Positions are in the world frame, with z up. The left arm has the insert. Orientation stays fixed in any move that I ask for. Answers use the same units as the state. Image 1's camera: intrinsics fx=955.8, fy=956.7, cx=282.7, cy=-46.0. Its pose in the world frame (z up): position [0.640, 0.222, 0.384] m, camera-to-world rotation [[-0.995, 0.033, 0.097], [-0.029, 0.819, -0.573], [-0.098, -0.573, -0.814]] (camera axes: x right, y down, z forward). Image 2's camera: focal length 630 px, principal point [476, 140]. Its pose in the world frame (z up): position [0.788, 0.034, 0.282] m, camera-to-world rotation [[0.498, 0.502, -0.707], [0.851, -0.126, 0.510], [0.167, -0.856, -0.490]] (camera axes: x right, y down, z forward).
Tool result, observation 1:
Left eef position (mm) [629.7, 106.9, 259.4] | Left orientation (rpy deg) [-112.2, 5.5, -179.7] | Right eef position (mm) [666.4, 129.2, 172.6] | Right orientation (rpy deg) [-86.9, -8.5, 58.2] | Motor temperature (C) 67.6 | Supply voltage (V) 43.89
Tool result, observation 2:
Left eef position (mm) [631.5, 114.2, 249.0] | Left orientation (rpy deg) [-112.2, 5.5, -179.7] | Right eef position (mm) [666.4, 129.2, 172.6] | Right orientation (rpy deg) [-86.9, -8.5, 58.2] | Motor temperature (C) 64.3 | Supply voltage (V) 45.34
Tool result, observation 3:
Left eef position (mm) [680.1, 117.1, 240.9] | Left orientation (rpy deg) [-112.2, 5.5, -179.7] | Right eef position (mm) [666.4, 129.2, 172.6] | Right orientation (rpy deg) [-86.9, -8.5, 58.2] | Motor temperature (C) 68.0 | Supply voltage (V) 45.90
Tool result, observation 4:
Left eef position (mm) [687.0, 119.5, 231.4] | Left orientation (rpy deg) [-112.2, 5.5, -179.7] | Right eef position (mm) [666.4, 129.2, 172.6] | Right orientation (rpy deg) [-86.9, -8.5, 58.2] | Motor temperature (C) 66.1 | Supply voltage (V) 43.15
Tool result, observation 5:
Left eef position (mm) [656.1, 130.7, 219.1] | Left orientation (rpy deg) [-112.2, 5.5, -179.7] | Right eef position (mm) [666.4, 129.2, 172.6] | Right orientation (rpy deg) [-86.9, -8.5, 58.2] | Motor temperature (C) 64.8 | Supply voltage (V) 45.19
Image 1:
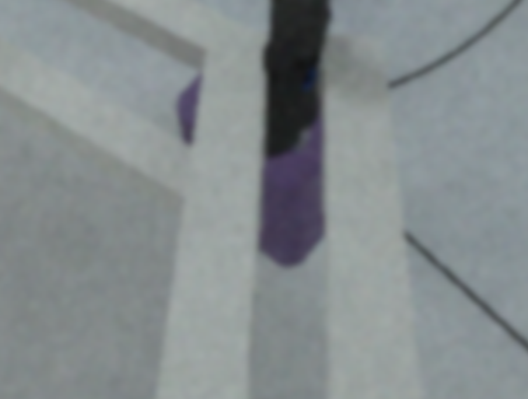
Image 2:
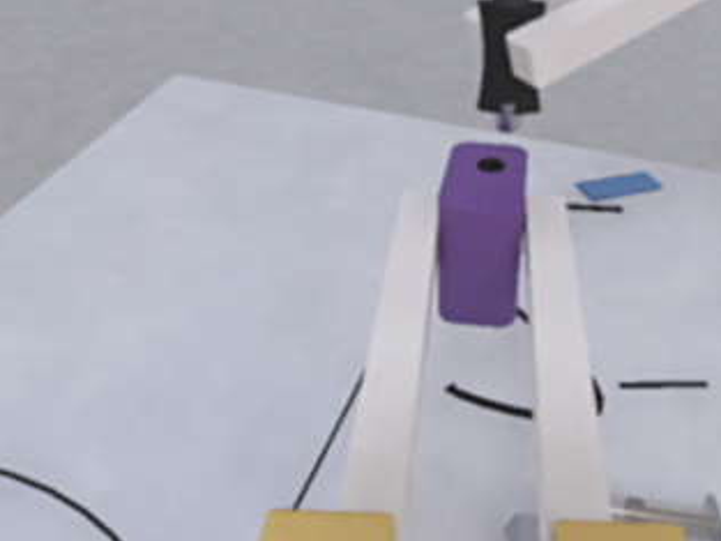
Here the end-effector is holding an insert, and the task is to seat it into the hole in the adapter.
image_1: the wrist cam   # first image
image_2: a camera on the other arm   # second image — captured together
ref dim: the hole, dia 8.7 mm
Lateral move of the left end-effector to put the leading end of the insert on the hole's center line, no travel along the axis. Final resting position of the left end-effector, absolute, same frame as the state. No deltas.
[659.4, 123.3, 218.6]

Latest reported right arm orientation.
[-86.9, -8.5, 58.2]

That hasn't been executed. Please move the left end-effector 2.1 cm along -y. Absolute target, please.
[656.1, 109.7, 219.1]
